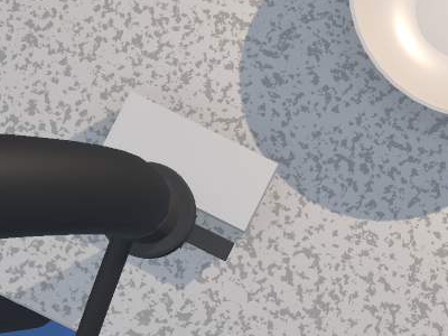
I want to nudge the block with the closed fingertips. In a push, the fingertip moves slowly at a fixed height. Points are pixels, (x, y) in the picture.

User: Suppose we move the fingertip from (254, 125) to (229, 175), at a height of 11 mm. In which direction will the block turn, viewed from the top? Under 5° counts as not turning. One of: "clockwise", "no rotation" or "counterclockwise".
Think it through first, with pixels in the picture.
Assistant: In the picture, it goes mostly down.
The center of mass is at (188, 163).
The push's line passes right of the center of mass.
Pushing down, right of the center of mass, turns it clockwise.
Answer: clockwise
